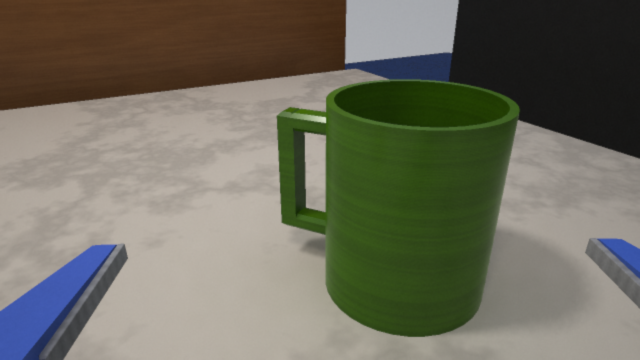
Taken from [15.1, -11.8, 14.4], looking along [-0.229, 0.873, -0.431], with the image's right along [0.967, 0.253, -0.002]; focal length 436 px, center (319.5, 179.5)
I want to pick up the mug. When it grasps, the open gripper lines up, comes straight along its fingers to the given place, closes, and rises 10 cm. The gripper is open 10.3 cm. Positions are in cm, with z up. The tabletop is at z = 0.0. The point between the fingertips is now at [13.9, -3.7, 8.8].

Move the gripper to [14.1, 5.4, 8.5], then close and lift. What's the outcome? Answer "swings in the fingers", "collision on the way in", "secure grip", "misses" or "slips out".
secure grip
